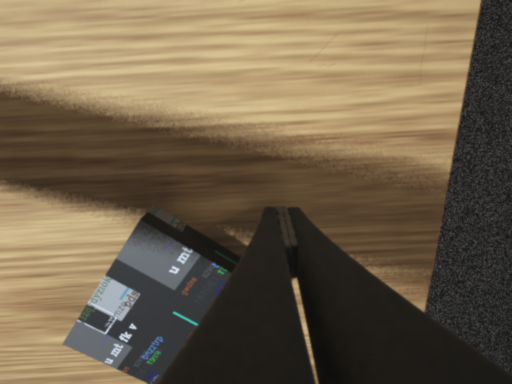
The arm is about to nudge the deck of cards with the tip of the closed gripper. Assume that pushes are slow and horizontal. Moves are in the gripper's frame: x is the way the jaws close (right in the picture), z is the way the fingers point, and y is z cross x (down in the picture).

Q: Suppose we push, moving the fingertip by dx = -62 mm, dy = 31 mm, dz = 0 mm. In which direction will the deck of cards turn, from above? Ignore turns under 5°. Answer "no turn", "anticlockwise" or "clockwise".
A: anticlockwise

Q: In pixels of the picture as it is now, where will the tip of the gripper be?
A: [164, 274]

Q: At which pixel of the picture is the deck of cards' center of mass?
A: [160, 304]
